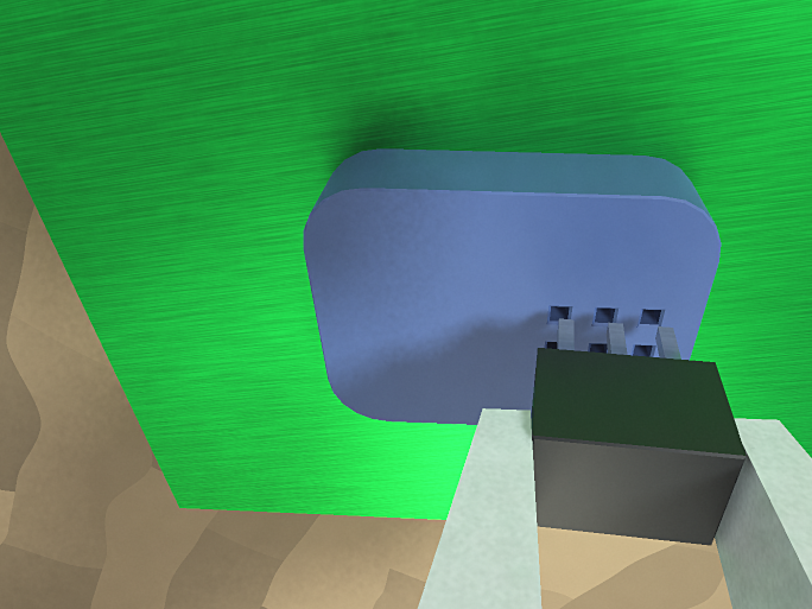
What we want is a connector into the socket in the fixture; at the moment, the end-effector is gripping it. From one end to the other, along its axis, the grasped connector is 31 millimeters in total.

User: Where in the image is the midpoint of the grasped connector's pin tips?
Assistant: (611, 348)

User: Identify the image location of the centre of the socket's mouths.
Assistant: (601, 335)

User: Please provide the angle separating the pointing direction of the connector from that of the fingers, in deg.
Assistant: 5°

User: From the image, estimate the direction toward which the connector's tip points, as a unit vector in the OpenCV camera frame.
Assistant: [0.12, -0.57, 0.81]

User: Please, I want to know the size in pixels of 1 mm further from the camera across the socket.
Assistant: 4.3

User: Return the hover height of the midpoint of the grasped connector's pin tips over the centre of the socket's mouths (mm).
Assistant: 7.0 mm

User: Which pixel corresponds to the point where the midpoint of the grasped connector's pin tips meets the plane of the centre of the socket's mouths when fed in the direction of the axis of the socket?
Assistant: (605, 323)

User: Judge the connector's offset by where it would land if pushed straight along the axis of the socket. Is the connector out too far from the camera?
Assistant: No

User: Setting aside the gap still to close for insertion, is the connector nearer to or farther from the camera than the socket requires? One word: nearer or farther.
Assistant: nearer

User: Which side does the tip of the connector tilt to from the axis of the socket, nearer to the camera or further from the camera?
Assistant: Further

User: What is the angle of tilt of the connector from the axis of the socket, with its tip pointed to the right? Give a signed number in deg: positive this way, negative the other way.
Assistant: 3

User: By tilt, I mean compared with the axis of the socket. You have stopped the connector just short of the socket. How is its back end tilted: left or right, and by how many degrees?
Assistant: Left, 3°

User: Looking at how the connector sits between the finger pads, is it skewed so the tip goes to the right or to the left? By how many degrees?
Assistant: Right, 4°
